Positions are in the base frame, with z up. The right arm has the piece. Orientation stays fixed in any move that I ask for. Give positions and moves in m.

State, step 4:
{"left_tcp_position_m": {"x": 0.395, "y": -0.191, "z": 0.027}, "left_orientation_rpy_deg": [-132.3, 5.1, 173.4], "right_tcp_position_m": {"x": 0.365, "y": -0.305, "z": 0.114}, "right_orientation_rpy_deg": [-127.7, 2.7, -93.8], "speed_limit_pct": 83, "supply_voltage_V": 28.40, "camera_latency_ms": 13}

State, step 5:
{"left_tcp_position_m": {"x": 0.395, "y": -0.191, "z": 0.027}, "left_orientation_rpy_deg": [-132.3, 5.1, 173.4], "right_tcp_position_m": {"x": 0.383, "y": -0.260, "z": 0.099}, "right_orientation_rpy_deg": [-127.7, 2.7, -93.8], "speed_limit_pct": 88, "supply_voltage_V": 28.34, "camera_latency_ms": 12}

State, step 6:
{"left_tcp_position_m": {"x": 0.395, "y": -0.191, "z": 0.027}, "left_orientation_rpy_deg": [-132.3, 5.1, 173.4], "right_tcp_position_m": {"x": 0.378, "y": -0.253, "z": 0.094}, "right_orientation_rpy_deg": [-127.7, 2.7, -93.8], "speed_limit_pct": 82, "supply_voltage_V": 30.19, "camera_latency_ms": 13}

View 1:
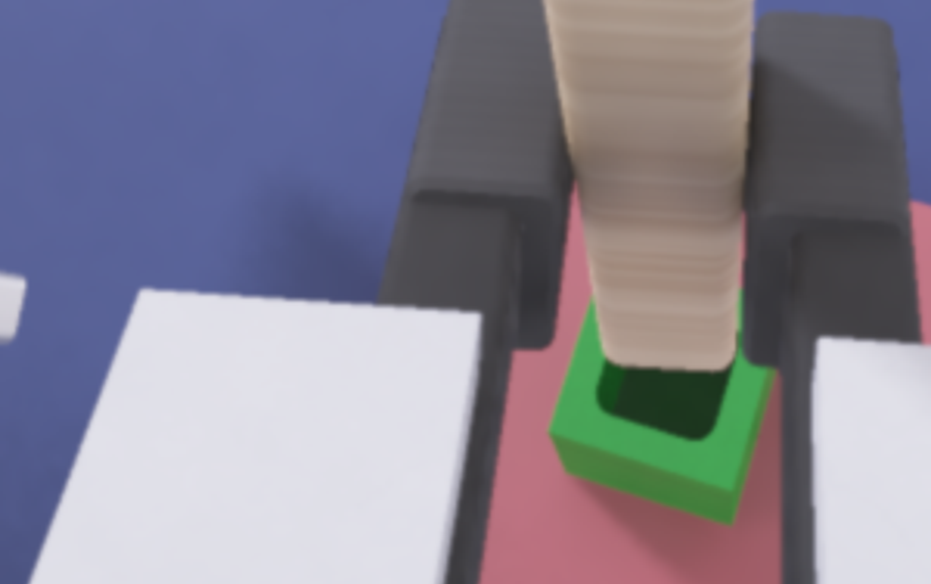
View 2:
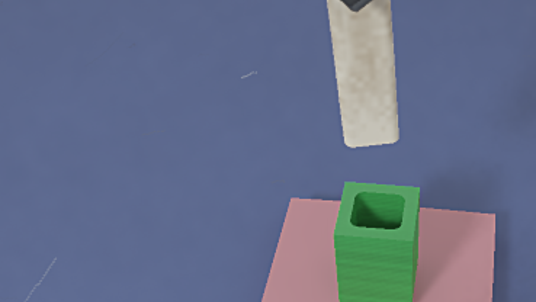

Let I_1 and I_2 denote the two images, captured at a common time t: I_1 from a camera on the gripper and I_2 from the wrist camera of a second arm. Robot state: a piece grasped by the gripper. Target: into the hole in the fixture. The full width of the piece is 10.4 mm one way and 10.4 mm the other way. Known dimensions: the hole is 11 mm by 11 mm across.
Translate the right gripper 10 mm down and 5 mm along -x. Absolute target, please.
{"x": 0.373, "y": -0.253, "z": 0.084}
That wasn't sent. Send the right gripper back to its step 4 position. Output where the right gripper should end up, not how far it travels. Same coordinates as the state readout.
{"x": 0.365, "y": -0.305, "z": 0.114}
